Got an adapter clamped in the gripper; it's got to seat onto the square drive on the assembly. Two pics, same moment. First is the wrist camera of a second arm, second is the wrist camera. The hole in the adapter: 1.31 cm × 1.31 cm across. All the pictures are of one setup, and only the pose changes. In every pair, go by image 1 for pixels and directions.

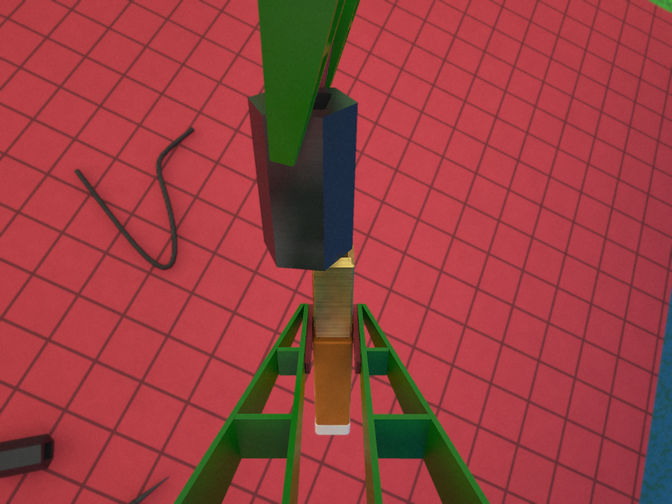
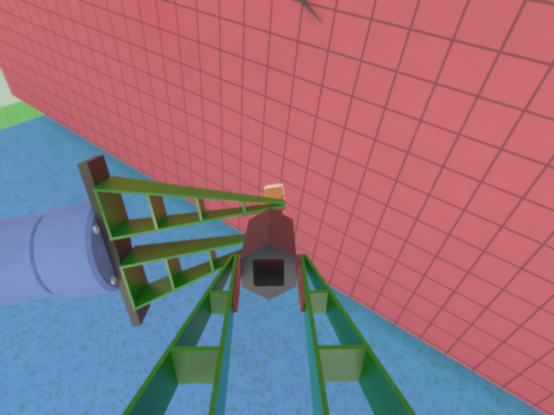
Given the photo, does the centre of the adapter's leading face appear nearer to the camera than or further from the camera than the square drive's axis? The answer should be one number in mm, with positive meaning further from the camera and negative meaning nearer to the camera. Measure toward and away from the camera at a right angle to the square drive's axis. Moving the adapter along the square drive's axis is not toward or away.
0.7
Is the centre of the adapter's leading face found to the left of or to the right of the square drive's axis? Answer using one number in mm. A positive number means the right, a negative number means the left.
-7.7
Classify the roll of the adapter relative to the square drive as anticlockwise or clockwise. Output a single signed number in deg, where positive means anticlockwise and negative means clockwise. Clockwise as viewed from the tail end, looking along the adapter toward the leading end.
-7

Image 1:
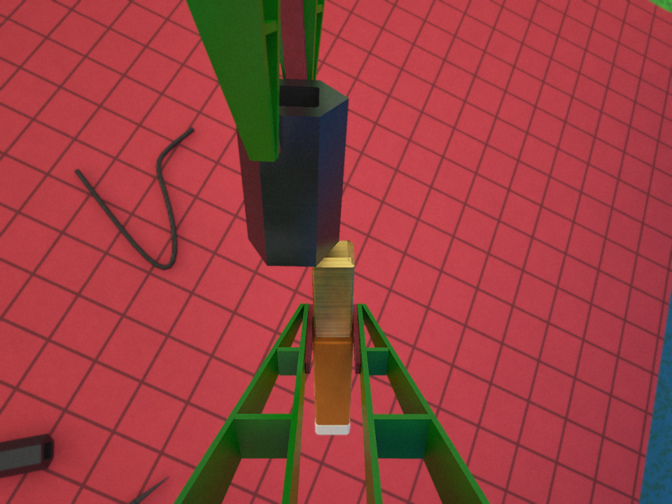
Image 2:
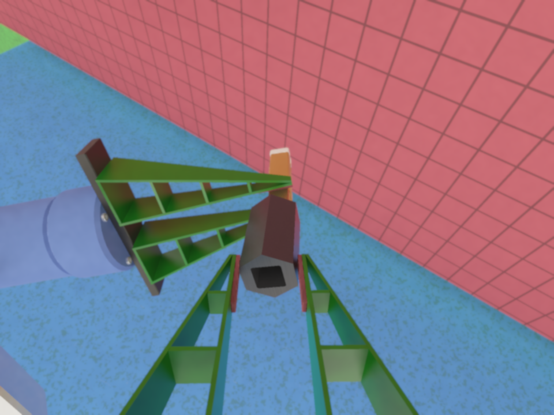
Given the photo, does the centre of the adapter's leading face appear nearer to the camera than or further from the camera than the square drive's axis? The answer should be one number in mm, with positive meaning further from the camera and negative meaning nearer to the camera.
0.9
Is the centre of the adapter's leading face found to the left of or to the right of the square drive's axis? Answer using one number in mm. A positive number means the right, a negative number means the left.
-11.8
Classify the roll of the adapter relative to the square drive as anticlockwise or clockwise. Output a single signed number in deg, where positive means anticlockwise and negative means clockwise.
1
